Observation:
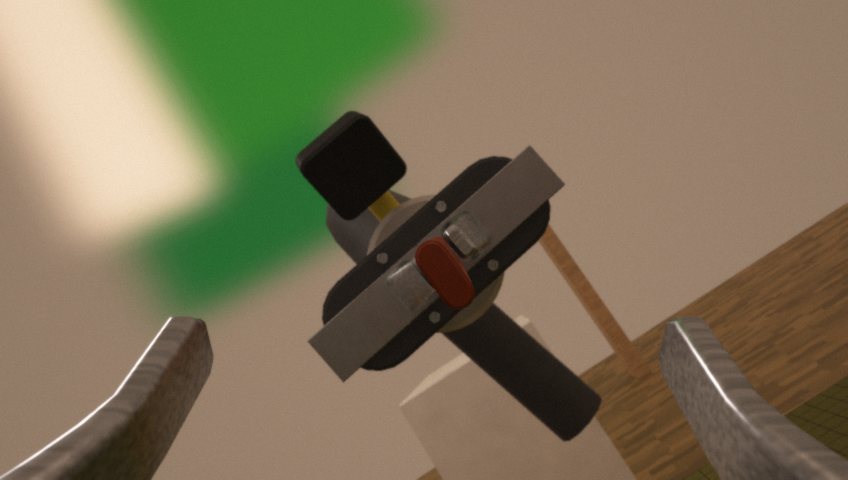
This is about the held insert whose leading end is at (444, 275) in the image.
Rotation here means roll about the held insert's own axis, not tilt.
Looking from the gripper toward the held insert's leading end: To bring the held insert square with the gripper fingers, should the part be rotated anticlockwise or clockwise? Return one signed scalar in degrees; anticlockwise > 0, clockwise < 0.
-5
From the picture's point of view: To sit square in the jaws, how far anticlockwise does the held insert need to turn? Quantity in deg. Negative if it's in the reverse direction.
5
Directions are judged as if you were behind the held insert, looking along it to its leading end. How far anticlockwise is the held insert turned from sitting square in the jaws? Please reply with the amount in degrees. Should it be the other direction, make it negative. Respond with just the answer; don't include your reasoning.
5
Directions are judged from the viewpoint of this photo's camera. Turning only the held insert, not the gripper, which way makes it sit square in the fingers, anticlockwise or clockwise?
anticlockwise
